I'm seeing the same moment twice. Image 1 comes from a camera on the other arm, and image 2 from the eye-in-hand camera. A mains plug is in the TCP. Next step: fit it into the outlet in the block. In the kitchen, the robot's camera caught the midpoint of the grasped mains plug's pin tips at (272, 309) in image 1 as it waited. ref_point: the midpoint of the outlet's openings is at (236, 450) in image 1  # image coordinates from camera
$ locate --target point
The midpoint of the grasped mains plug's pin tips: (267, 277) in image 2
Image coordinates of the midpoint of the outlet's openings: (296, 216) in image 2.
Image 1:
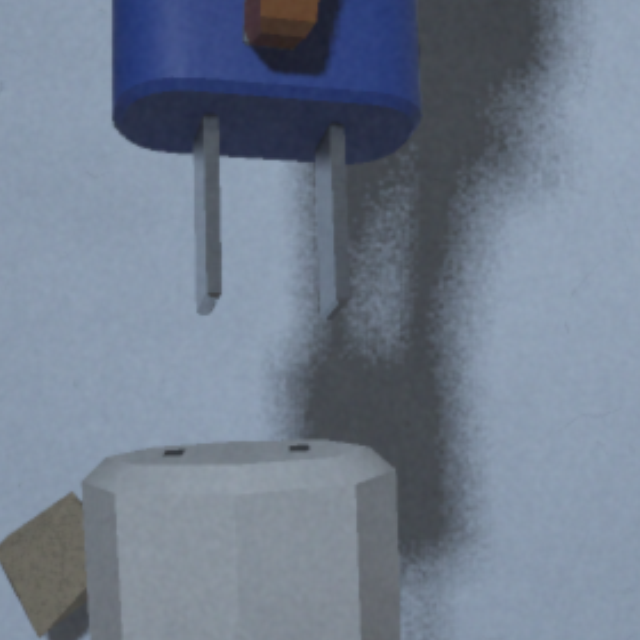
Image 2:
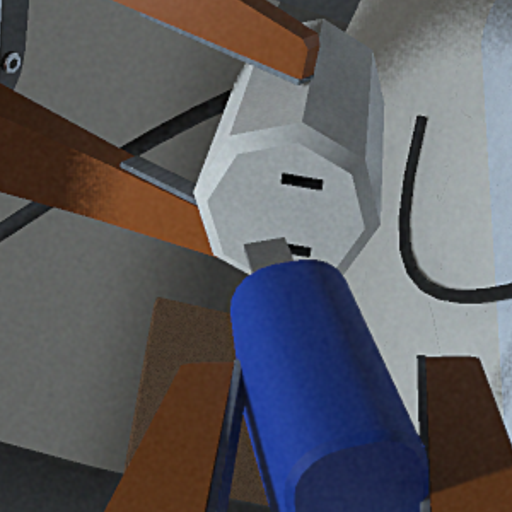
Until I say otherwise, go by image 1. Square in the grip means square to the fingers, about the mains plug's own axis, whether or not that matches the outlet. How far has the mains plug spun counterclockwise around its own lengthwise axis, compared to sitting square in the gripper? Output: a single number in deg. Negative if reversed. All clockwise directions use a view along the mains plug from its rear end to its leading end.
-1
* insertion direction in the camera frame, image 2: [0.01, -0.48, 0.87]
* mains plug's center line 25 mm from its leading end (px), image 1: (266, 73)
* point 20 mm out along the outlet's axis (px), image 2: (285, 276)
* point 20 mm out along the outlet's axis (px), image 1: (228, 250)
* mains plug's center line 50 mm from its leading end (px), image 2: (349, 505)
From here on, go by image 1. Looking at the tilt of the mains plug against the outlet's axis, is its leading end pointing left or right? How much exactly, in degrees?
left, 1 degree
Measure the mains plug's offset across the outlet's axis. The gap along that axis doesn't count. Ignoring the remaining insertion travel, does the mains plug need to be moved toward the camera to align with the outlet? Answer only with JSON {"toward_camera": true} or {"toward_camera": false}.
{"toward_camera": false}
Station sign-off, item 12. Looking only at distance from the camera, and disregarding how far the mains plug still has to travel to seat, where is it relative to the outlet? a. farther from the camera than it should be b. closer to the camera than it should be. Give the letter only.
b
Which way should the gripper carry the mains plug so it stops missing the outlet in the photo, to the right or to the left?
It should carry it to the left.
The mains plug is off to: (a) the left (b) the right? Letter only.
b
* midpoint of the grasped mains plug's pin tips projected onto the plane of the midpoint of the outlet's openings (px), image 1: (278, 451)
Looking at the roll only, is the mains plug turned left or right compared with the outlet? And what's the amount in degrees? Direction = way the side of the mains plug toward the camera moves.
right, 13 degrees
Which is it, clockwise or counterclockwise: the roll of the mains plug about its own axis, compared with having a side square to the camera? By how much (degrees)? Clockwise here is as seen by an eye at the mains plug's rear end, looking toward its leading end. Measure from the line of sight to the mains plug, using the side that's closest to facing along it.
counterclockwise, 12 degrees
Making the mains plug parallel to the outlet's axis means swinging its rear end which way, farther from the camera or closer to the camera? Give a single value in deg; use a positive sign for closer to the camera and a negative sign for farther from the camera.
17
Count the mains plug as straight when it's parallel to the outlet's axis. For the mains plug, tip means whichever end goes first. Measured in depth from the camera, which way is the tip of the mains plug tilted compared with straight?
Toward the camera
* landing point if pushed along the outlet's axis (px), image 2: (276, 235)
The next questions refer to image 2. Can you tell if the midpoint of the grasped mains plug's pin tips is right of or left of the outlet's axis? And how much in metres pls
left, 0.0026 m
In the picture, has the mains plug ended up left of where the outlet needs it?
Yes
